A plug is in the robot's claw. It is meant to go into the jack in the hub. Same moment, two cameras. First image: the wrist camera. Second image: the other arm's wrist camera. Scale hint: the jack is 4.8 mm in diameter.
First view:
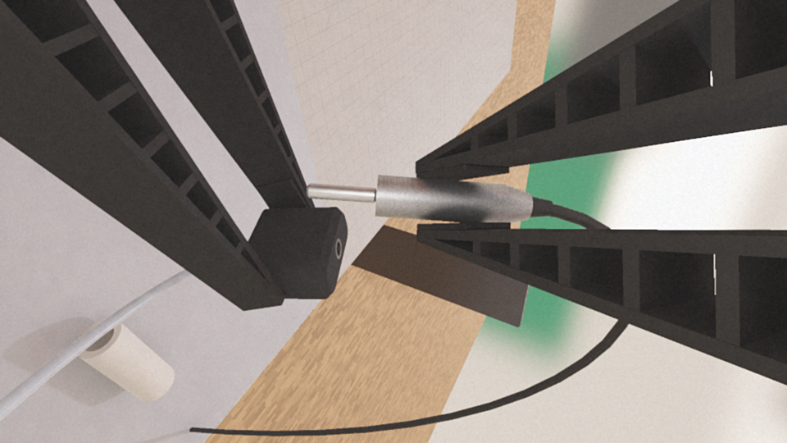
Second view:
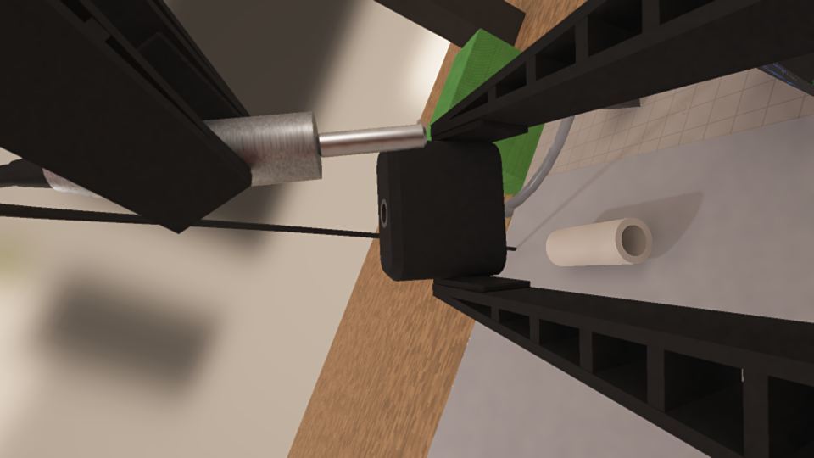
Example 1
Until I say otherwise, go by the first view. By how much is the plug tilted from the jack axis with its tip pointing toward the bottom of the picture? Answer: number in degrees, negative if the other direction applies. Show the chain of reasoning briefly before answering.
Tip at (307, 190)
50 mm back along its center line: (497, 204)
If it were straight, that would be at (505, 183)
The difference has a component of 18.2 px toward the bottom of the picture
At about 3.96 px/mm, that's 18.2 / 3.96 = 4.6 mm
Its back end leans asin(4.6 / 50) = 5° that way, so its tip points toward the top of the picture
Final answer: -5
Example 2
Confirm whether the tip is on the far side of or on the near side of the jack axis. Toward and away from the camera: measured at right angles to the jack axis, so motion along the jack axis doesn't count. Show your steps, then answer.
The first view: tip at (307, 190), jack at (338, 248)
The second view: tip at (425, 135), jack at (384, 213)
Let g be the gap along the axis, d the offset away from the first view's camera, and s the offset downward in the first view
s ≈ -17.2 mm
In the first view it looks -7.9 mm out along the axis: 0.96 g + 0.27 d + 0.02 s = -7.9
In the second view it looks -12.9 mm across the axis (down is positive): 0.79 d - 0.61 s = -12.9
Solving: g = 0.5 mm, d = -29.6 mm
Final answer: Near side
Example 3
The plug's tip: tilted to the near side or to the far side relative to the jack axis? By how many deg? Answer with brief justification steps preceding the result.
If it were straight, the plug would be seen about 70° from end-on
It's seen about 80° from end-on
Its back end leans 80 - 70 = 10° to the far side, so its tip points to the near side
Final answer: 10° to the near side
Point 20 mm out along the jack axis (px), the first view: (398, 248)
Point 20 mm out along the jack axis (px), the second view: (299, 214)
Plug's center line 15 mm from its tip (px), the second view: (335, 144)
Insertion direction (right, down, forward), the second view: [0.96, -0.03, 0.27]
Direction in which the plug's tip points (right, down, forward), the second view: [0.99, -0.11, 0.09]
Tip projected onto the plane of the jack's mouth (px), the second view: (427, 135)
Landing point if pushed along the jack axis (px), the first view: (306, 190)
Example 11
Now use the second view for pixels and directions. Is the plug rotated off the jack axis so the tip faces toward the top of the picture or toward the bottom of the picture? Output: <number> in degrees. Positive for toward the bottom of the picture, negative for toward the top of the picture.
-6
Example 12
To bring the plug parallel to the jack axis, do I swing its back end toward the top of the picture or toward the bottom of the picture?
Up
